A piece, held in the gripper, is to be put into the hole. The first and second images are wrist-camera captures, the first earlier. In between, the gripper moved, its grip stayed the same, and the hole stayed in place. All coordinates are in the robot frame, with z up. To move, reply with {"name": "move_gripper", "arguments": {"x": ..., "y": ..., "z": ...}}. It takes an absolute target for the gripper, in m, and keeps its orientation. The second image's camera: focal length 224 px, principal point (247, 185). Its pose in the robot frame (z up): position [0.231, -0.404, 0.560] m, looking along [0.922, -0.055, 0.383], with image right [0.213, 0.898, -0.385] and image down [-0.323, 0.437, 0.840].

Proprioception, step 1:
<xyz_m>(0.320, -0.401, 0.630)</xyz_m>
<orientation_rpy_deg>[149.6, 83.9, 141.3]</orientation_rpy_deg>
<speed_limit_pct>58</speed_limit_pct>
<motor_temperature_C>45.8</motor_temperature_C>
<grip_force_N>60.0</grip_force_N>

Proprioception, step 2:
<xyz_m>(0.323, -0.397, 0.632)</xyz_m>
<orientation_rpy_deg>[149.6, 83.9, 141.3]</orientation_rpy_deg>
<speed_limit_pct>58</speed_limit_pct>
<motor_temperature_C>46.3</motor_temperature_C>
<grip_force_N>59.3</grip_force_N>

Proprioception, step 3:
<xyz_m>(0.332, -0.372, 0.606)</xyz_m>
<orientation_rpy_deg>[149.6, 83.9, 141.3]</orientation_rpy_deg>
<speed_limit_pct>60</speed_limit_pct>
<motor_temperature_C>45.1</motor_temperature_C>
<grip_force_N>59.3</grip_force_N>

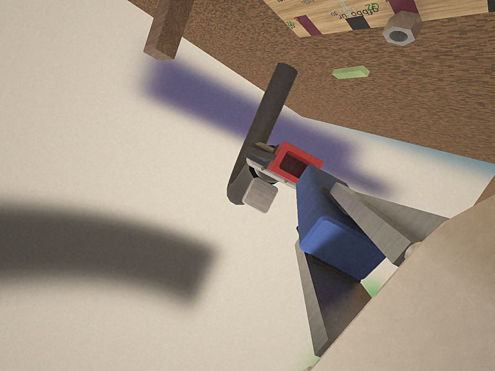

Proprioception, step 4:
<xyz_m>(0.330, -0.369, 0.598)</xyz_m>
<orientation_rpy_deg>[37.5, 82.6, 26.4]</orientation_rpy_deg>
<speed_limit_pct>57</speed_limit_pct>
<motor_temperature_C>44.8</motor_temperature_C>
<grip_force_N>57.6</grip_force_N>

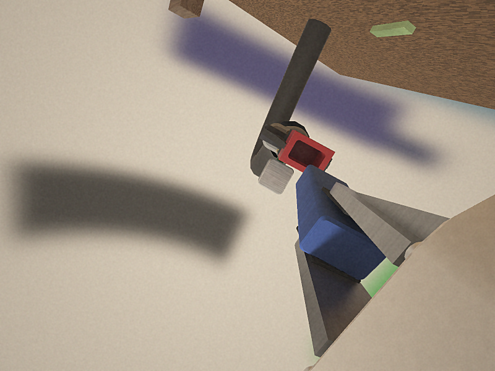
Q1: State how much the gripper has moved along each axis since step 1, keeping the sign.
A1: (0.010, 0.032, -0.032)
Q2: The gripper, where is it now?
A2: (0.330, -0.369, 0.598)
